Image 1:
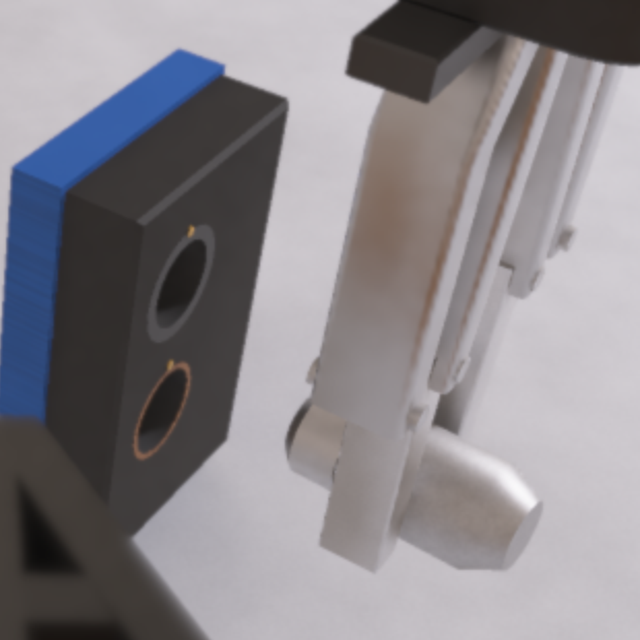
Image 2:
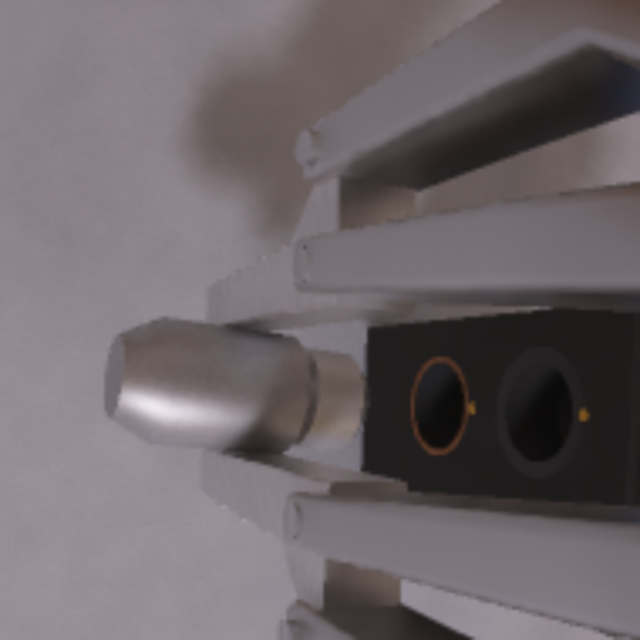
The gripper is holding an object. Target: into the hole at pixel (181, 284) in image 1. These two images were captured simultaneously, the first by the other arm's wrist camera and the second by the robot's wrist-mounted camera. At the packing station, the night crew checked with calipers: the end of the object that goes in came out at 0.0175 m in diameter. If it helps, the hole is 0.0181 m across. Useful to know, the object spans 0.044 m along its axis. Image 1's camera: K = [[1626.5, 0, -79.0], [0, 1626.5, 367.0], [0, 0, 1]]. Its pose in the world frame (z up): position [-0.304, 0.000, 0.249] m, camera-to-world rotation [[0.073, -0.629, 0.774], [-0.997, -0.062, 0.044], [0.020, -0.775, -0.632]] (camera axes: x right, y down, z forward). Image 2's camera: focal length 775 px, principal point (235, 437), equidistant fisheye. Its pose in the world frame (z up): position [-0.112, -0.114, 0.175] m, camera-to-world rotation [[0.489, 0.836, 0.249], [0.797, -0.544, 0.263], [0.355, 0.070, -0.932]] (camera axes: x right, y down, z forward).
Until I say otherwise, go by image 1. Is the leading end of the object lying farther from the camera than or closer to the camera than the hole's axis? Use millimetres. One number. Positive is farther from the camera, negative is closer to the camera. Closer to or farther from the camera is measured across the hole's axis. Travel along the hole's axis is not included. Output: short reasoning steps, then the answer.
Image 1: tip at (303, 423), hole at (181, 284)
Image 2: tip at (350, 403), hole at (537, 412)
Let g be the gap along the axis, d the offset away from image 1's camera, and s the offset downward in image 1
s ≈ 14.2 mm
In image 1 it looks 31.0 mm out along the axis: 0.93 g + 0.36 d - 0.01 s = 31.0
In image 2 it looks -0.2 mm across the axis (down is positive): 0.76 d - 0.65 s = -0.2
Solving: g = 28.9 mm, d = 11.9 mm
So: 11.9
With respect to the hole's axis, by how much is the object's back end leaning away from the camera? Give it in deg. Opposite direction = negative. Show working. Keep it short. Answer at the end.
Tip at (303, 423)
30 mm back along its center line: (450, 498)
If it were straight, that would be at (455, 494)
The difference has a component of 2.1 px closer to the camera
At about 1.02 px/mm, that's 2.1 / 1.02 = 2.1 mm
Its back end leans asin(2.1 / 30) = 4° that way, so its tip points farther from the camera
So: -4
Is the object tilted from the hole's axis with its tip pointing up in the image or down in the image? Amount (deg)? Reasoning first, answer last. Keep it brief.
Tip at (303, 423)
30 mm back along its center line: (450, 498)
If it were straight, that would be at (455, 494)
The difference has a component of 5.9 px down in the image
At about 5.69 px/mm, that's 5.9 / 5.69 = 1.0 mm
Its back end leans asin(1.0 / 30) = 2° that way, so its tip points up in the image
So: Up, 2°
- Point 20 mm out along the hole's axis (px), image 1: (276, 325)
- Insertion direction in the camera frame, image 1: [-0.79, -0.40, 0.47]
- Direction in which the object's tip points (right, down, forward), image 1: [-0.74, -0.42, 0.52]
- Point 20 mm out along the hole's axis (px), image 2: (450, 408)
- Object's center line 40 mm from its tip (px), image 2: (135, 378)
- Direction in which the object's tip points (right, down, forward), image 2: [0.92, 0.08, 0.38]
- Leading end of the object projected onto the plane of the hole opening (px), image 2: (475, 408)
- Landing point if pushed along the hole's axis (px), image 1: (169, 361)
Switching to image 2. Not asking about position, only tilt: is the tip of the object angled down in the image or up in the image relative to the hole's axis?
Down
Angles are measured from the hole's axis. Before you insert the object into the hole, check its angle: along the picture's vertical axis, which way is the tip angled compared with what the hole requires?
Down
